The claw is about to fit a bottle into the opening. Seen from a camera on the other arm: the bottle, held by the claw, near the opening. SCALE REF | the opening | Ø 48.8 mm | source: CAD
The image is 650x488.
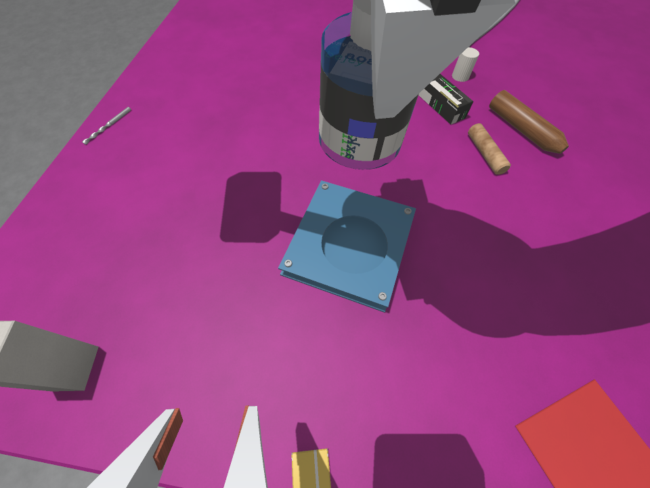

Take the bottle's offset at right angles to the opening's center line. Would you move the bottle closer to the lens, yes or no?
Yes
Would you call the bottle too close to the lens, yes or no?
No
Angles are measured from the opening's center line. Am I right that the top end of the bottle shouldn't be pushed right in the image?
Yes
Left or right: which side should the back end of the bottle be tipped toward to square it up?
Left
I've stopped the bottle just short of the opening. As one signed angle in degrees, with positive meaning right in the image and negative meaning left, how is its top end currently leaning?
2°
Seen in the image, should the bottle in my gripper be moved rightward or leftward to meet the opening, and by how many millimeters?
Rightward, 6.7 mm
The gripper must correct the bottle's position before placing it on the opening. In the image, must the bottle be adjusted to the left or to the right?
To the right
